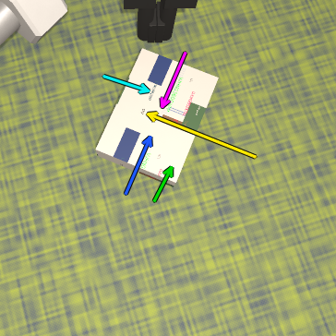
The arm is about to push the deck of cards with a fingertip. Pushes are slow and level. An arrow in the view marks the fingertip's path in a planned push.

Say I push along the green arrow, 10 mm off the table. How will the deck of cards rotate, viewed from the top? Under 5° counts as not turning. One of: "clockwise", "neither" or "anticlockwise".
anticlockwise
